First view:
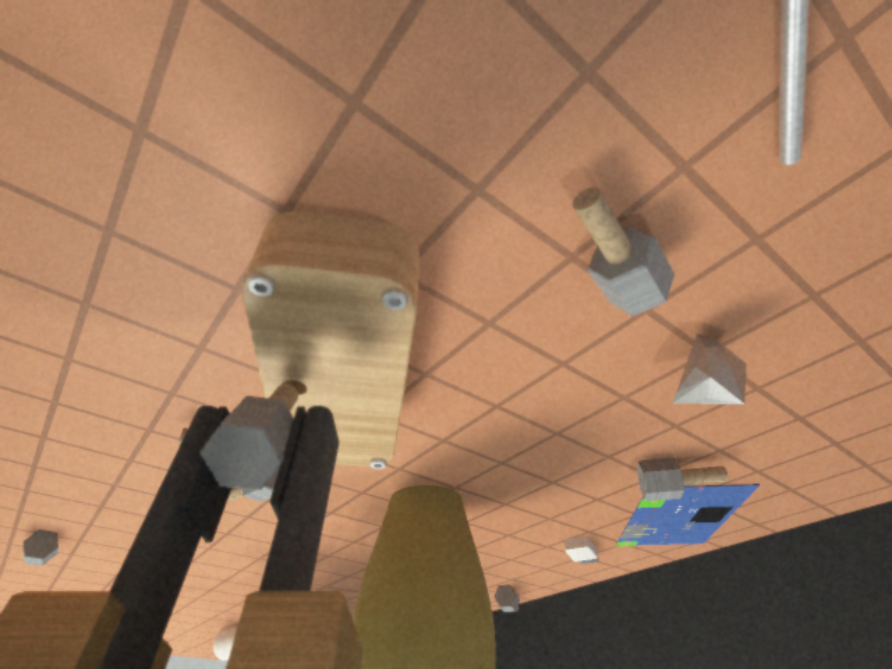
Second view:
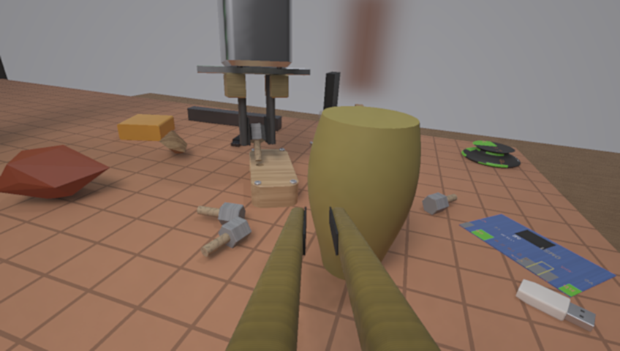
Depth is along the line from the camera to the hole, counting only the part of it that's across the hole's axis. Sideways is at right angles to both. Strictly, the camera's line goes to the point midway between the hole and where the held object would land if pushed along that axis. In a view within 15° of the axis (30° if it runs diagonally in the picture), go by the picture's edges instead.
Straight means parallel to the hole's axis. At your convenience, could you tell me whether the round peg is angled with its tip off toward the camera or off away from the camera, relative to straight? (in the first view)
Away

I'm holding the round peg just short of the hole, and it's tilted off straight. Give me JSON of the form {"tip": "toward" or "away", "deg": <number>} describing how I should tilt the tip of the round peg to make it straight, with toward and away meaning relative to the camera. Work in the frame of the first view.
{"tip": "toward", "deg": 32}

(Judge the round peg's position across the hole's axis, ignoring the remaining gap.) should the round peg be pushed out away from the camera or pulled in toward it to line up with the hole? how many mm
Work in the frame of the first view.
pushed out away from the camera, 1.5 mm

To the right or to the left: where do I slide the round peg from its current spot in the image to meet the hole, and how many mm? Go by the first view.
To the right, 1.5 mm

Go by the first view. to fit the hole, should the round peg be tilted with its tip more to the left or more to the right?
left
